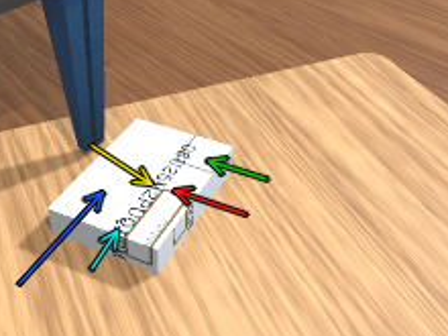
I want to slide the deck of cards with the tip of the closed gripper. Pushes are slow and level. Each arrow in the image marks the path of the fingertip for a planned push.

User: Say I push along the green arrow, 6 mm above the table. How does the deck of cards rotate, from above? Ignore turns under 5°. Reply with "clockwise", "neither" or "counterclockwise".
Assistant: counterclockwise
